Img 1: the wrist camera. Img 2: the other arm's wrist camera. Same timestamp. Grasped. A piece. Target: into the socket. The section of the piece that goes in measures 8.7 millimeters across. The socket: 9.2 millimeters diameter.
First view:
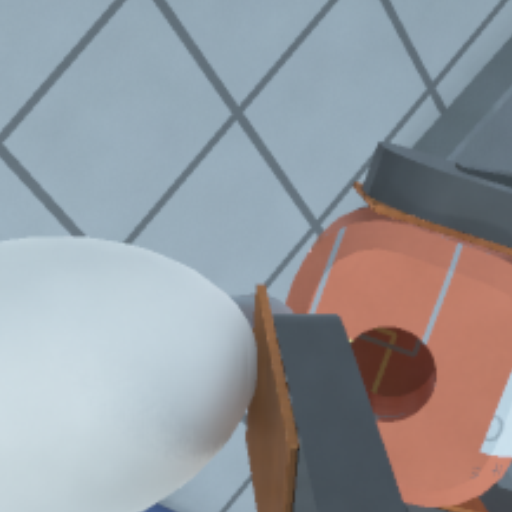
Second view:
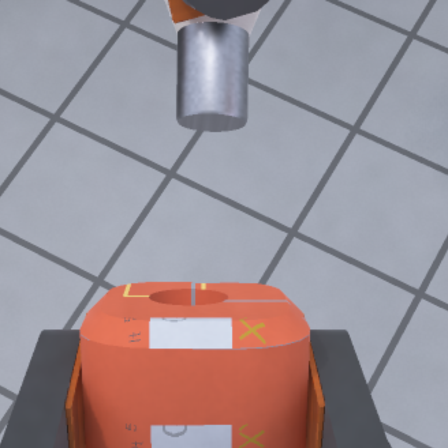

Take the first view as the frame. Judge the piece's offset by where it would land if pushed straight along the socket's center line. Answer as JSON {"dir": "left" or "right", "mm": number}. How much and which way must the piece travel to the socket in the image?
{"dir": "right", "mm": 10}
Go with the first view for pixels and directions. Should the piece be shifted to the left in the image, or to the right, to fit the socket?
It should be shifted to the right.
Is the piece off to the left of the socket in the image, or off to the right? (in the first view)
It's off to the left.
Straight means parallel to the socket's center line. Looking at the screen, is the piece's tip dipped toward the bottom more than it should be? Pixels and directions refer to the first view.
Yes
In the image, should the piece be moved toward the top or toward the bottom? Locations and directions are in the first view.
Bottom
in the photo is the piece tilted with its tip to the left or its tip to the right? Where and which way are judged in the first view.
right
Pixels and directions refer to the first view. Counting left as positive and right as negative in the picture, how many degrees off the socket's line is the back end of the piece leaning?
15°
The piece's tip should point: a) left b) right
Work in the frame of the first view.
a
